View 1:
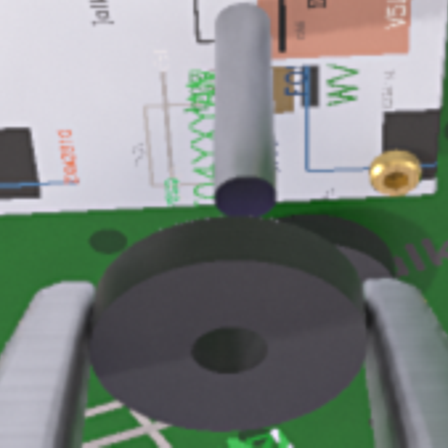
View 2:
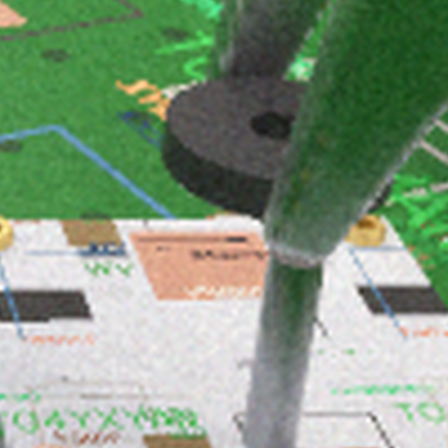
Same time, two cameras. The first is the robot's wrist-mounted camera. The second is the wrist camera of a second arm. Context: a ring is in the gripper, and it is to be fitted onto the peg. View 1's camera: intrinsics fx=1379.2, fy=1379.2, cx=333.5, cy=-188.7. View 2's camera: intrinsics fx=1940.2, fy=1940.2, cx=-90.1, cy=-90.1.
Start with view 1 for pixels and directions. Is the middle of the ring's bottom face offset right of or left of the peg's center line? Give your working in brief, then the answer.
Leading end at (229, 303), peg at (245, 197)
Gap along the axis ≈ 9.8 mm
Pushed straight on, it lands at (229, 220)
Its miss has a component of 16.5 px left
Scale that way ≈ 9.97 px/mm
Offset = 16.5 / 9.97 = 1.7 mm
Final answer: left

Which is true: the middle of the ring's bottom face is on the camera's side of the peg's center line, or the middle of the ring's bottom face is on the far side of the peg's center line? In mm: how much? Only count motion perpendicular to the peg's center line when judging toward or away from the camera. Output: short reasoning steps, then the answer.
View 1: leading end at (229, 303), peg at (245, 197)
View 2: leading end at (275, 168), peg at (297, 253)
Let g be the gap along the axis, d the offset away from view 1's camera, and s the offset to the right in view 1
s ≈ -1.7 mm
In view 1 it looks 9.7 mm out along the axis: 0.76 g + 0.65 d = 9.7
In view 2 it looks -3.7 mm across the axis (right is positive): -0.94 d + 0.35 s = -3.7
Solving: g = 9.9 mm, d = 3.3 mm
Final answer: 3.3 mm to the far side
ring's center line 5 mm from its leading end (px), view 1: (229, 349)
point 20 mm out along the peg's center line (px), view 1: (248, 376)
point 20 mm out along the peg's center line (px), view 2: (322, 93)
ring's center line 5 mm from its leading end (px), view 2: (281, 128)
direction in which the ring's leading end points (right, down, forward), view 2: [-0.06, 0.93, 0.35]
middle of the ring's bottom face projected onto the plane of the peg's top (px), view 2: (264, 245)
